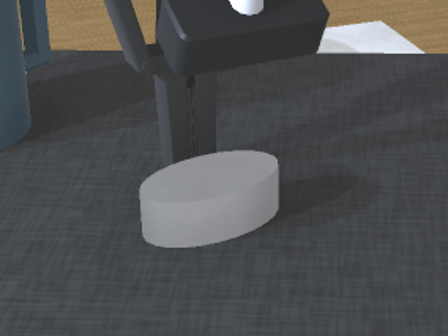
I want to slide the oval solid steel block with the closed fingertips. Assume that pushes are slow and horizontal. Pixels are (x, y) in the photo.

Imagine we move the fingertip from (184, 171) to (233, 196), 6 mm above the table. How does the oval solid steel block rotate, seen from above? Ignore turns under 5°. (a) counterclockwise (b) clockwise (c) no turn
b
